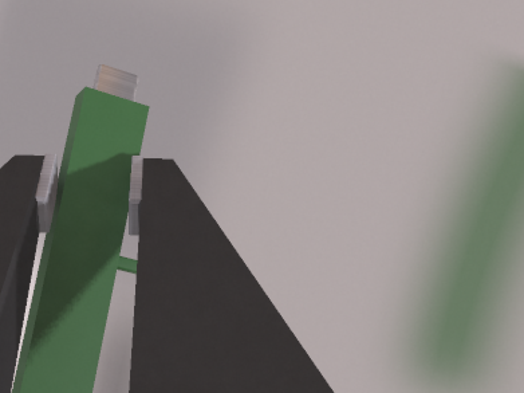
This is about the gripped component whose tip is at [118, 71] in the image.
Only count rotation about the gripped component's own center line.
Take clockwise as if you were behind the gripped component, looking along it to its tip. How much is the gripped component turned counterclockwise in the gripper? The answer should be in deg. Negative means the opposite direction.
-21.1
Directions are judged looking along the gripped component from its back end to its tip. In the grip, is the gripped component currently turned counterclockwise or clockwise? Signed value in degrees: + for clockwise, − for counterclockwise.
+21.1
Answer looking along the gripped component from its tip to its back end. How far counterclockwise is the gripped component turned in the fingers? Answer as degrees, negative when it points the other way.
+21.1
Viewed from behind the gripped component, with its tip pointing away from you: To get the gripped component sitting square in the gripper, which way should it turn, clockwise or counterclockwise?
Counterclockwise
